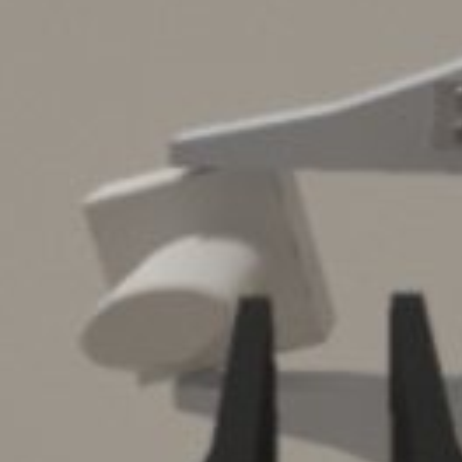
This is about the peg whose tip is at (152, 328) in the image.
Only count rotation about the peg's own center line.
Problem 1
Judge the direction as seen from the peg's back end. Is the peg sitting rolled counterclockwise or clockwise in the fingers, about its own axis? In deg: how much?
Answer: 16 degrees clockwise
